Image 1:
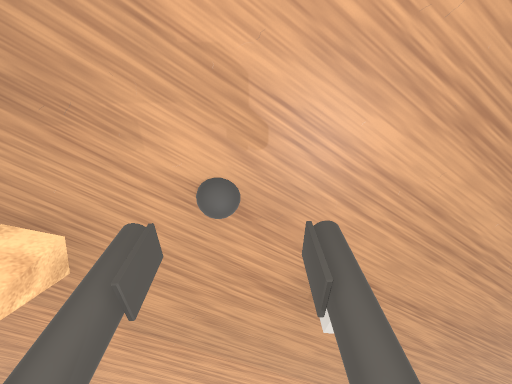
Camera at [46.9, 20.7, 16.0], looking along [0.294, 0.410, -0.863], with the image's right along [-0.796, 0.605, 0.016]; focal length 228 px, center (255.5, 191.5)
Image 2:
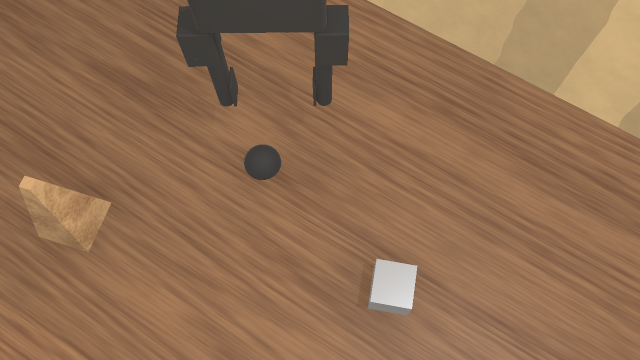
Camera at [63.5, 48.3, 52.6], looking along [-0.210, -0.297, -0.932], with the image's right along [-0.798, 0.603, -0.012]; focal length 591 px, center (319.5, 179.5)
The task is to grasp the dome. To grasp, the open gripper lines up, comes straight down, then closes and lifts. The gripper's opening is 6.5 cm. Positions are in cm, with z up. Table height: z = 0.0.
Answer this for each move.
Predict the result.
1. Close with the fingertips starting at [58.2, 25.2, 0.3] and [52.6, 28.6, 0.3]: It's held firmly, and lifts cleanly.
